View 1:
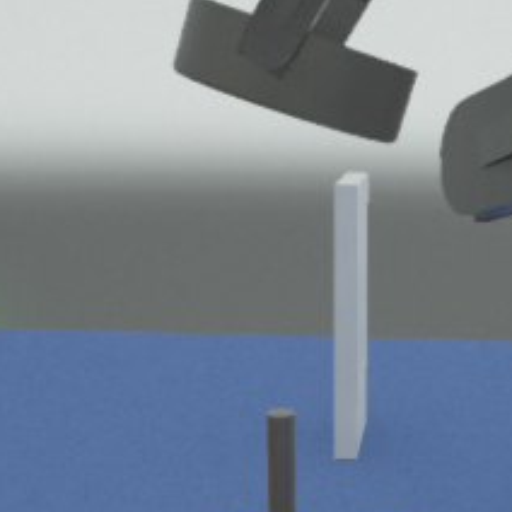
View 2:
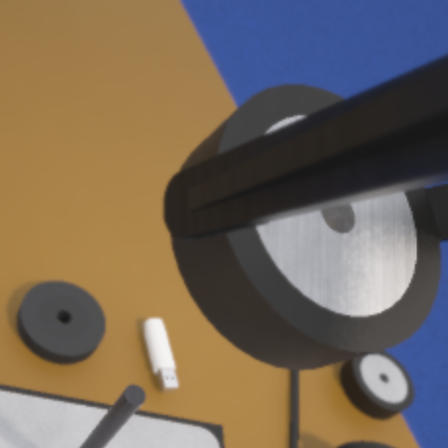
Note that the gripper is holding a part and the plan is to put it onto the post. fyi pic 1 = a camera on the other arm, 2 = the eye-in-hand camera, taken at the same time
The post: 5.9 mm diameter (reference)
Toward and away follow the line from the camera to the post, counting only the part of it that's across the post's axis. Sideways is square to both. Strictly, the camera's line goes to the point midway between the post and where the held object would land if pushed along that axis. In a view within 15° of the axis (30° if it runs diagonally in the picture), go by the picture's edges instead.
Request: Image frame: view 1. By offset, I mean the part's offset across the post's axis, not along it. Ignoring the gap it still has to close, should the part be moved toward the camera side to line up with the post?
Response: Yes
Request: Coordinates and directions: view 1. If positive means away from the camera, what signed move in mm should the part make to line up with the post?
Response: -2.5 mm
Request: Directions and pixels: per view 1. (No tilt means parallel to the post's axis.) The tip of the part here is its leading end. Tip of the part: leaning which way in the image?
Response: Left
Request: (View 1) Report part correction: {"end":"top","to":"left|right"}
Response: {"end":"top","to":"left"}
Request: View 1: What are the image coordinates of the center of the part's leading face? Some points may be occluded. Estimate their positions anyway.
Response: [285, 107]
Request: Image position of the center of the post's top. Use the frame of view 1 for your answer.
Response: [280, 412]
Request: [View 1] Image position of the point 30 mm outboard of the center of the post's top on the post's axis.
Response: [278, 273]
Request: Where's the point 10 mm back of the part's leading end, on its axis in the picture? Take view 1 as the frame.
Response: [300, 57]
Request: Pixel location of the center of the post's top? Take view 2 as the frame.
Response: [135, 394]
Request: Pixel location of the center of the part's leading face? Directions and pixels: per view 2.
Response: [278, 246]
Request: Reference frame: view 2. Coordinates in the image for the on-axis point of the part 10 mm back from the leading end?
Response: [316, 224]
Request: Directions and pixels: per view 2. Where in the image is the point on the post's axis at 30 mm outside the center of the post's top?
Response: [184, 334]
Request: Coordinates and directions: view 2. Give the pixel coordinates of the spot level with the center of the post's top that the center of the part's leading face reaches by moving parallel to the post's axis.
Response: [146, 398]
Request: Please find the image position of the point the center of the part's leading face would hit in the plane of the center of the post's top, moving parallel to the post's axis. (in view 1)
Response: [289, 409]
